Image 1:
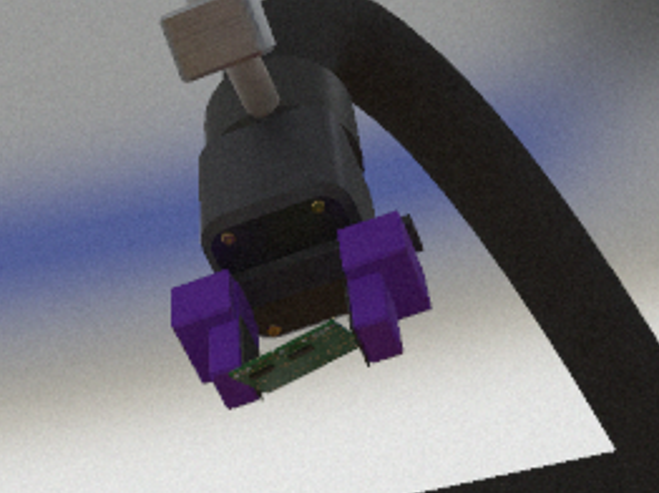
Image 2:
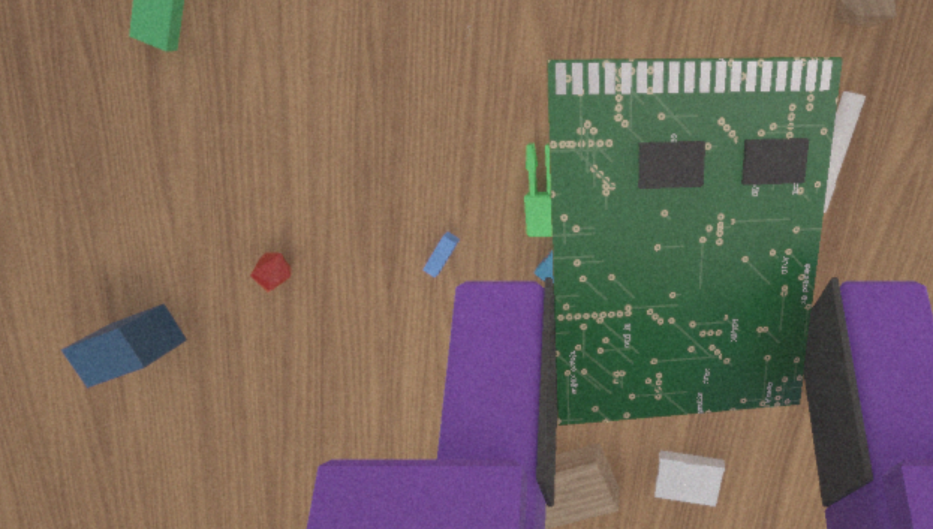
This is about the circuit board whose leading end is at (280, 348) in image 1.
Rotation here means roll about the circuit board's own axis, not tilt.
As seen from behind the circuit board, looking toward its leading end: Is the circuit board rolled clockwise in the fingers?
Yes
